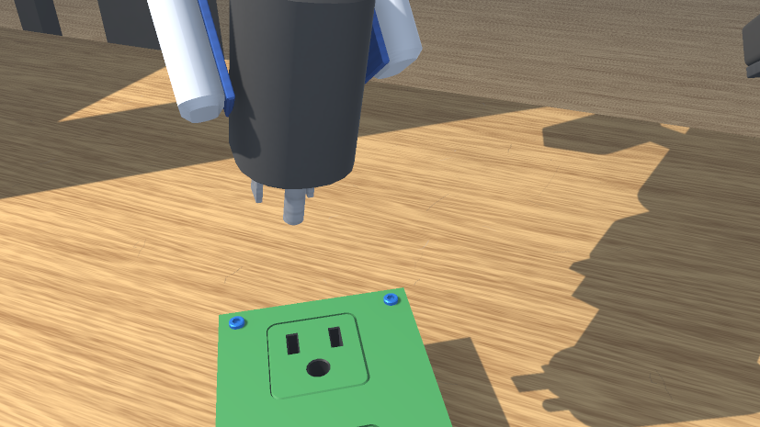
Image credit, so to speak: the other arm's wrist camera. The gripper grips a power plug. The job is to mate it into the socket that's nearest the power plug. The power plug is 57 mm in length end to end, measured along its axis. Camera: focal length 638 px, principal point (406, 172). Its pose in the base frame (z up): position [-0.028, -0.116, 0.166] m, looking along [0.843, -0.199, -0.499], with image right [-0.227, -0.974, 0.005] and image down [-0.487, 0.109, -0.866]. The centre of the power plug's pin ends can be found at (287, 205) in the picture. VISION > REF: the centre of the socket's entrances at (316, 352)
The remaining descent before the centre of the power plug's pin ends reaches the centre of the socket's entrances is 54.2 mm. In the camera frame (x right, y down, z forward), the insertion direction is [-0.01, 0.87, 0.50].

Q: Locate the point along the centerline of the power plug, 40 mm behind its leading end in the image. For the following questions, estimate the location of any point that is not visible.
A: (297, 51)
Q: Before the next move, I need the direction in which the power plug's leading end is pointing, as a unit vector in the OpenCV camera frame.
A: [-0.15, 0.84, 0.53]
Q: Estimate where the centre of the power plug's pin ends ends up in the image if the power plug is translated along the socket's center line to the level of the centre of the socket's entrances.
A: (303, 365)
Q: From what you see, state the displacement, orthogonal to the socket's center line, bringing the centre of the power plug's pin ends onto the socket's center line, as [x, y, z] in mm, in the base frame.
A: [4.2, -3.9, 0.0]
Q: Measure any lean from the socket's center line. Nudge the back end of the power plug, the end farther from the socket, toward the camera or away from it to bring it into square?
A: Away from it
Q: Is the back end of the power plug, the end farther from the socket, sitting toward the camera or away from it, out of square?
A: Toward the camera
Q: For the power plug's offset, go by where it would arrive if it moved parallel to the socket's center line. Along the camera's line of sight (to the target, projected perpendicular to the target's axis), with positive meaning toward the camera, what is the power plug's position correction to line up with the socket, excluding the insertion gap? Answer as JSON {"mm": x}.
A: {"mm": -4.3}
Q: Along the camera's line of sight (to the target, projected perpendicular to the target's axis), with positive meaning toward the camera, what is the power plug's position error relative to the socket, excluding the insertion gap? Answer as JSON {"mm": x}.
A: {"mm": 4.3}
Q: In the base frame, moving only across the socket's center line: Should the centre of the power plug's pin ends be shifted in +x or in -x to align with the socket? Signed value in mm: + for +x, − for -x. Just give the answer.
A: 4.2
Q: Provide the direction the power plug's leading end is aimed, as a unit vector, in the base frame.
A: [0.07, 0.13, -0.99]
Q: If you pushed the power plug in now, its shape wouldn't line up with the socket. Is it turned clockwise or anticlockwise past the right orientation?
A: It's turned anticlockwise past it.
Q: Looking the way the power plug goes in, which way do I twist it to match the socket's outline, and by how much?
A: Clockwise, 10°
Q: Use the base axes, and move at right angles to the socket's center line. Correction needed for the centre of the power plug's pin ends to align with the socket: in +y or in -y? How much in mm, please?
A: -y, 3.9 mm
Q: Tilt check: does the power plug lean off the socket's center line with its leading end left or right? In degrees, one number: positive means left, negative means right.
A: 8
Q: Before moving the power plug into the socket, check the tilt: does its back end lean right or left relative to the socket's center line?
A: Right
